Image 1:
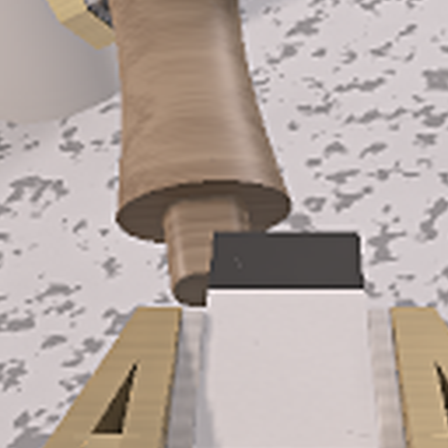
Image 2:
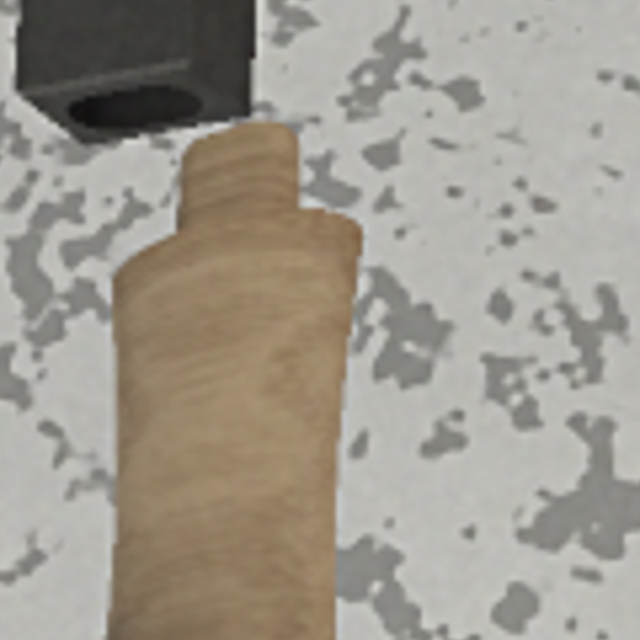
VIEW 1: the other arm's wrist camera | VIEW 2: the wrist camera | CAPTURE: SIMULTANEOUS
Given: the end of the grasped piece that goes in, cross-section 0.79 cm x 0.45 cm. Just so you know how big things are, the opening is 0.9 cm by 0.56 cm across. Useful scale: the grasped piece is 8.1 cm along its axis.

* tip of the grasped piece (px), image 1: (215, 288)
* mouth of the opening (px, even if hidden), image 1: (286, 276)
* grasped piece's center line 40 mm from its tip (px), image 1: (175, 11)
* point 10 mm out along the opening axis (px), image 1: (286, 225)
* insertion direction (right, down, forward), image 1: [0.00, 0.31, -0.95]
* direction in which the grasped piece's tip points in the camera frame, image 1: [0.14, 0.61, -0.78]
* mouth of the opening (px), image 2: (134, 108)
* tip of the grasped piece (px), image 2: (240, 151)
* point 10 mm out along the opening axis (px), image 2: (128, 257)
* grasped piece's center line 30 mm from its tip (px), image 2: (222, 543)
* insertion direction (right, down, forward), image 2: [0.02, -0.94, 0.34]
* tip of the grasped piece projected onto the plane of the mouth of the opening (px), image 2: (241, 108)
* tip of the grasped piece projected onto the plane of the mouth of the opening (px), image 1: (214, 304)
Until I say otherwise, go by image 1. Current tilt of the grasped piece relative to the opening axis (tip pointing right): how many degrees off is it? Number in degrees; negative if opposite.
9
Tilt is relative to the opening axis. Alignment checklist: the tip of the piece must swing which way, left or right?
left
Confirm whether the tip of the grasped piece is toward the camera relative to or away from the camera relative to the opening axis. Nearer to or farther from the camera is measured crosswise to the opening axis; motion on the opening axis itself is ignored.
away
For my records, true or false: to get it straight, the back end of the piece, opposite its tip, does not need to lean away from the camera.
False
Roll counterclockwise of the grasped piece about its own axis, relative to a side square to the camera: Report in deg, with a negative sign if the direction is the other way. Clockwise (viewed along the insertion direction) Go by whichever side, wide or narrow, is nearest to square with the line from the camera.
6
